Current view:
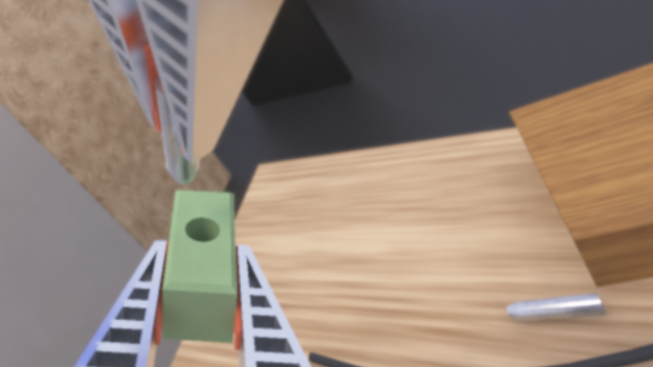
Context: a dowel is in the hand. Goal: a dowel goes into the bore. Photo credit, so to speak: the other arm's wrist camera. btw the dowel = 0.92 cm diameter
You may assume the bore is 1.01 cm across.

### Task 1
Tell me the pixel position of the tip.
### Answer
(184, 175)
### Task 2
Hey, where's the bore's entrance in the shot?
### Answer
(202, 229)
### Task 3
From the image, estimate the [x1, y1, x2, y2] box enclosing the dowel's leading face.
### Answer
[174, 167, 194, 184]
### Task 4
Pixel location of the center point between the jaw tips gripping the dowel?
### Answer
(180, 135)
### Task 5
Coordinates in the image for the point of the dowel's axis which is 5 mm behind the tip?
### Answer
(183, 165)
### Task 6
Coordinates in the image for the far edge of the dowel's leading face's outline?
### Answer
(184, 167)
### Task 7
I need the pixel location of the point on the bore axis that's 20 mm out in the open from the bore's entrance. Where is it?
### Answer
(205, 172)
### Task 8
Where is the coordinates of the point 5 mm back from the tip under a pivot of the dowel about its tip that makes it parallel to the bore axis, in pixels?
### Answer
(184, 161)
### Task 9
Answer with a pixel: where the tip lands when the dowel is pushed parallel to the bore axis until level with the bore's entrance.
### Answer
(183, 214)
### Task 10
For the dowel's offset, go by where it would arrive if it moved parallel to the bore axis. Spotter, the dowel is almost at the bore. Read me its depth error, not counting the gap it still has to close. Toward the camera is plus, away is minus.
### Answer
-6 mm
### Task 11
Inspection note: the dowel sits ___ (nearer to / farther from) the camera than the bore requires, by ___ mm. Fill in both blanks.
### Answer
Farther from, 6 mm
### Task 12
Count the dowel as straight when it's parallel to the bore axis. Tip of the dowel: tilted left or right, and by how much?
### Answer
Right by 4°
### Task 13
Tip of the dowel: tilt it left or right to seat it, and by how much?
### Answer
Left by 4°
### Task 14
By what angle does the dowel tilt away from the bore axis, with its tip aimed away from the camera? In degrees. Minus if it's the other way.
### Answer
20
